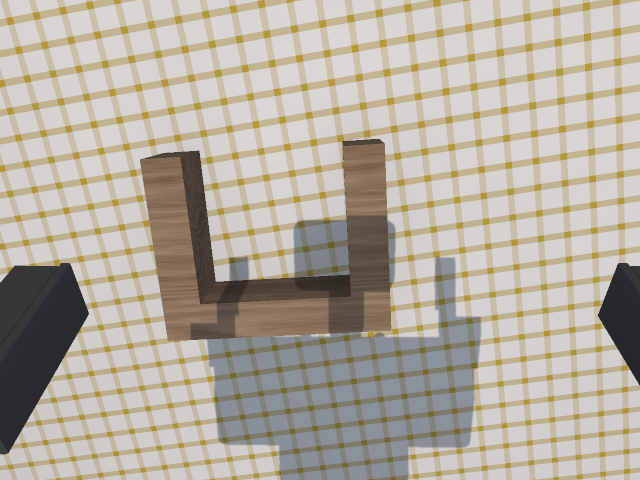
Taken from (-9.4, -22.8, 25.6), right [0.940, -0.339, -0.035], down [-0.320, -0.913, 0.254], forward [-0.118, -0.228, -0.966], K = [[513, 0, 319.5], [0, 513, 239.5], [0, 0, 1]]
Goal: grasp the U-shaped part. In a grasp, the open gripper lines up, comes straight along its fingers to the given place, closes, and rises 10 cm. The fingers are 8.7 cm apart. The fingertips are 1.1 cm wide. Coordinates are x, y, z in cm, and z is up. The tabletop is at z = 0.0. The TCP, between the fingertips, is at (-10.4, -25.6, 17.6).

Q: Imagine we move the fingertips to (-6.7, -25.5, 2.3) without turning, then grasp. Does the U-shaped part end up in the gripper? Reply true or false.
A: true
